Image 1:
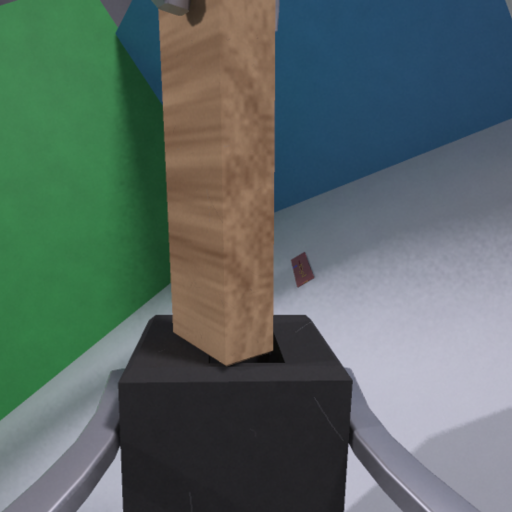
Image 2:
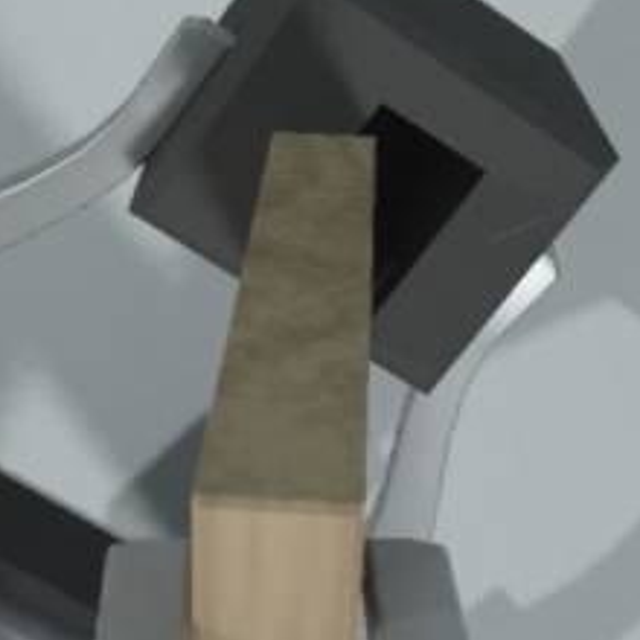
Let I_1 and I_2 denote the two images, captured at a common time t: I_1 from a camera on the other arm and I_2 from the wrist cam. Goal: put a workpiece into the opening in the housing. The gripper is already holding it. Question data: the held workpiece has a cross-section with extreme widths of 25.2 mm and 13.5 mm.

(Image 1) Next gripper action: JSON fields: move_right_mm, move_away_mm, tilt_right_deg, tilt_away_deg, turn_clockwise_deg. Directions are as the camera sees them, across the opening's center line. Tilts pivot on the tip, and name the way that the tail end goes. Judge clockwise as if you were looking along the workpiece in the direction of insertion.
{"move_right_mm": 5.9, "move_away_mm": 3.9, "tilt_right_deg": 1, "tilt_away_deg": 2, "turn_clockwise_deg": 32}
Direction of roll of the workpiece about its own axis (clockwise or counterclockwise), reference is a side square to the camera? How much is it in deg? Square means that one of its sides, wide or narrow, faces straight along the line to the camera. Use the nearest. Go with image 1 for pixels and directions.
32° counterclockwise
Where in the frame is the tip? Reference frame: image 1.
[220, 343]
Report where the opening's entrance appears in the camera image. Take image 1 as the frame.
[243, 340]
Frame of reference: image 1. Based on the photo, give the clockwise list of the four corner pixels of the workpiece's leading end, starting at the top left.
[177, 334], [215, 325], [268, 352], [226, 366]
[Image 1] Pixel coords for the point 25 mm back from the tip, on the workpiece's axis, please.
[218, 245]
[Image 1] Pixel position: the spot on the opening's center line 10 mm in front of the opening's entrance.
[244, 303]
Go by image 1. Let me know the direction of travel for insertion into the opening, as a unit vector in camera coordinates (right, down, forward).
[-0.02, 0.98, 0.19]
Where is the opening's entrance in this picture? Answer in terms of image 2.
[371, 220]
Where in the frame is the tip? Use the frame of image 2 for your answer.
[320, 219]
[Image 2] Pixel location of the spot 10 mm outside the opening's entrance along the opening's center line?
[374, 249]
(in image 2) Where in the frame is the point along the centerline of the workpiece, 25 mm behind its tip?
[311, 300]
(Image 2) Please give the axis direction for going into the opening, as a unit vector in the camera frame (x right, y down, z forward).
[0.02, -0.37, 0.93]
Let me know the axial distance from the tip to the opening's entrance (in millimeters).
1
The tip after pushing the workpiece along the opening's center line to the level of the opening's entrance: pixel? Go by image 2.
[320, 217]
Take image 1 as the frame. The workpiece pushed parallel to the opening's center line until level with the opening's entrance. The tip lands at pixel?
[220, 346]
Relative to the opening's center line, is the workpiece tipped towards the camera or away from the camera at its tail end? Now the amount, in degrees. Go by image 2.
1° away
